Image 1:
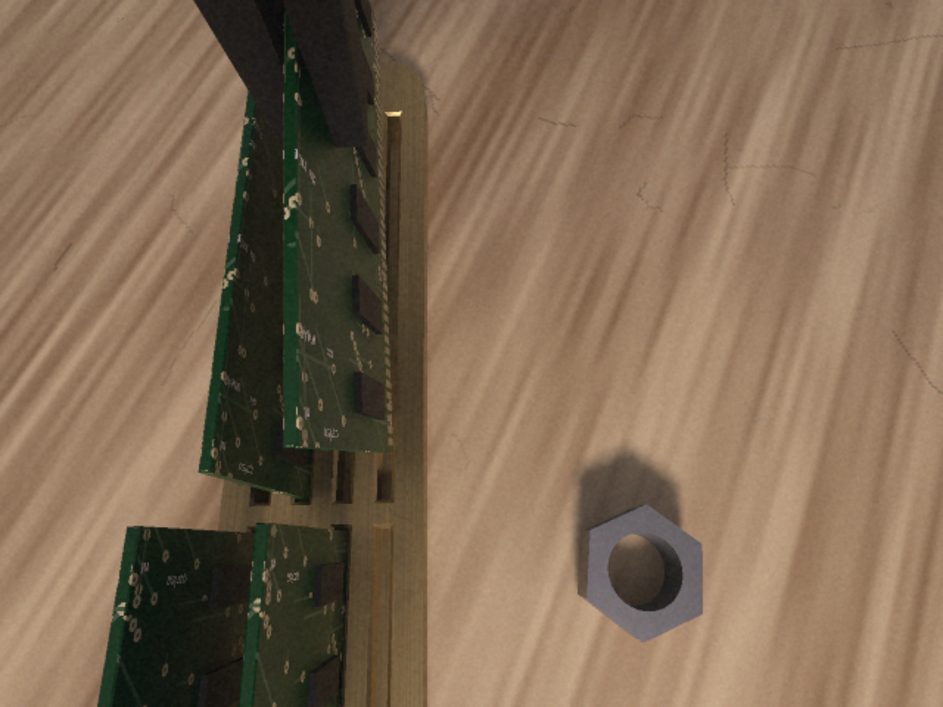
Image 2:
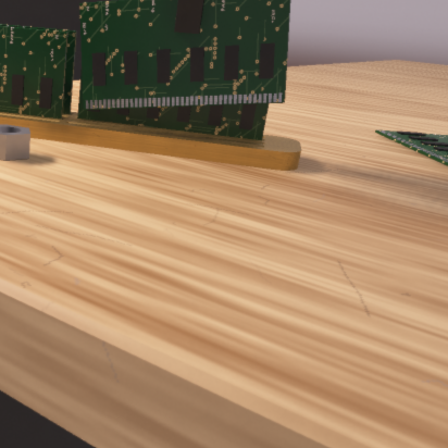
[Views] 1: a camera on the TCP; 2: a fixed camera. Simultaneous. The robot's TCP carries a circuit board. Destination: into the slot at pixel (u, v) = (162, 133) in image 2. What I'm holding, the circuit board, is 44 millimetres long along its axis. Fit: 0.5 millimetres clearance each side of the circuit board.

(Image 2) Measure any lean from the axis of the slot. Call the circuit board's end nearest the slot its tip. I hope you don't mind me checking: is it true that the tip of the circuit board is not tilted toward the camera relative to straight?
No
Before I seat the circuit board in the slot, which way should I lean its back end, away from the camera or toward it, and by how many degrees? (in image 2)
Toward the camera, by 5 degrees.
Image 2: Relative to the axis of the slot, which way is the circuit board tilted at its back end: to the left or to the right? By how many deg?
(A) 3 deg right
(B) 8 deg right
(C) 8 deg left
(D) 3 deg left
C
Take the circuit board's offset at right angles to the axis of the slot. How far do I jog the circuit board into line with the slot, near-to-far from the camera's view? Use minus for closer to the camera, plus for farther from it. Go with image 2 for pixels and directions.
+1.1 mm
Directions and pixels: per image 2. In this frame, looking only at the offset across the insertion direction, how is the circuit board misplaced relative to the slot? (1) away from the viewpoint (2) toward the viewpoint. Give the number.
2
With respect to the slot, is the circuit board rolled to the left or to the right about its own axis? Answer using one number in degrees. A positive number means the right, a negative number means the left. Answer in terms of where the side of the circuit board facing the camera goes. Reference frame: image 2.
2
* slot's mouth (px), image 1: [388, 283]
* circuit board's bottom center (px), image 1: [381, 223]
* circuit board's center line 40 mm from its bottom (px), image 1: [303, 87]
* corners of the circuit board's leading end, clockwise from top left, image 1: [370, 36], [378, 35], [393, 440], [384, 441]
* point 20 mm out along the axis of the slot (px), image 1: [370, 233]
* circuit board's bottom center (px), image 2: [180, 106]
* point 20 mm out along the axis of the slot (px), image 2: [168, 87]
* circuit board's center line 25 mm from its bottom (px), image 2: [180, 45]
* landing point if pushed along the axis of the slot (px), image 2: [176, 135]
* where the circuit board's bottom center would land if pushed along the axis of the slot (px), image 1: [391, 256]
